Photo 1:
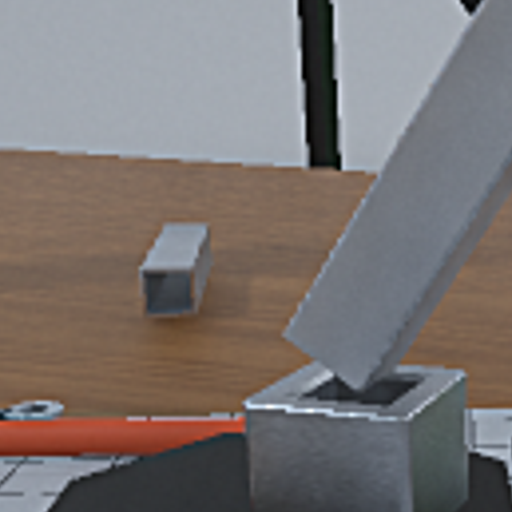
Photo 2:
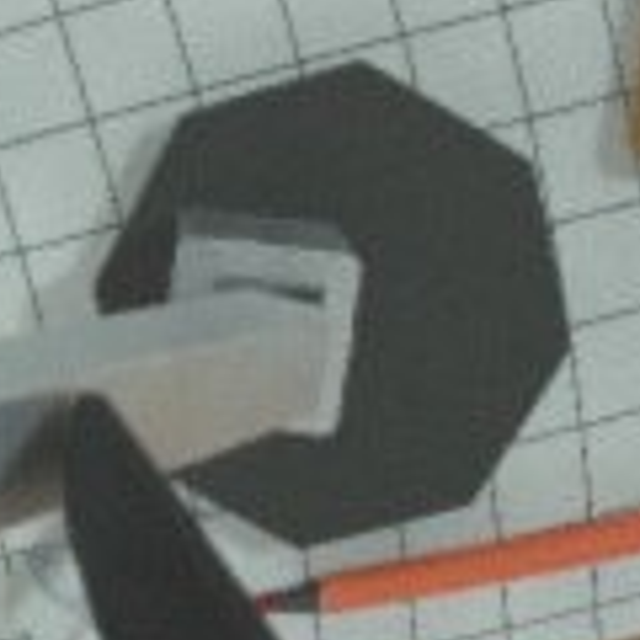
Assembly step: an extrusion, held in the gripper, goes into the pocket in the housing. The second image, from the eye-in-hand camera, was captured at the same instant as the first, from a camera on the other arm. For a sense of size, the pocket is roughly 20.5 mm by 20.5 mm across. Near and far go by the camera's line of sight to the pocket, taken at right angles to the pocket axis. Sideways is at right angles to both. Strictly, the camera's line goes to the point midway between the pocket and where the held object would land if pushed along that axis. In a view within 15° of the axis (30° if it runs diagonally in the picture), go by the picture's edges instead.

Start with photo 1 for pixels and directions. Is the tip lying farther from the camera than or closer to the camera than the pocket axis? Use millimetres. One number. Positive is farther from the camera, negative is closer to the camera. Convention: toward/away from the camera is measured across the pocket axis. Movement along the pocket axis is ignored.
1.5
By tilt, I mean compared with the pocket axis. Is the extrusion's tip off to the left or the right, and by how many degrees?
The left, 29°
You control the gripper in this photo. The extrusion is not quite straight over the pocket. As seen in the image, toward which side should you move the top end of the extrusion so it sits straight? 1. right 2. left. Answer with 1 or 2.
2
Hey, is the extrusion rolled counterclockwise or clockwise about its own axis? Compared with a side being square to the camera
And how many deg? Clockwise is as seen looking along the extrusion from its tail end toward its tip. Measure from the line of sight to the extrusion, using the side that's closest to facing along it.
13° clockwise
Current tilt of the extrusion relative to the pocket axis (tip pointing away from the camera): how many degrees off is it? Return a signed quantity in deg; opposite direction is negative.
19
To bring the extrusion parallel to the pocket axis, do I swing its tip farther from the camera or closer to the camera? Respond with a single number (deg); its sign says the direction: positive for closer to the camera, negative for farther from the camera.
19
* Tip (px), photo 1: (342, 349)
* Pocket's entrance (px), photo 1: (359, 385)
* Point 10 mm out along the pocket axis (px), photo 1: (357, 340)
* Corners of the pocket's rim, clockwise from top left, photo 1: (291, 395), (336, 368), (423, 376), (385, 404)
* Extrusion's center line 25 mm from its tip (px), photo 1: (399, 258)
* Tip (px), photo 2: (279, 351)
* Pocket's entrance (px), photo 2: (259, 338)
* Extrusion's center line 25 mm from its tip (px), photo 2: (209, 372)
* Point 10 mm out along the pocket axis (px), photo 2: (262, 353)
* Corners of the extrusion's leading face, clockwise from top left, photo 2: (242, 287), (334, 311), (316, 418), (228, 389)
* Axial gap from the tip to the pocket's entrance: 7.6 mm
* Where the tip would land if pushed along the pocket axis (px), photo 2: (276, 340)
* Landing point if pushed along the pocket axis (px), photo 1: (344, 384)
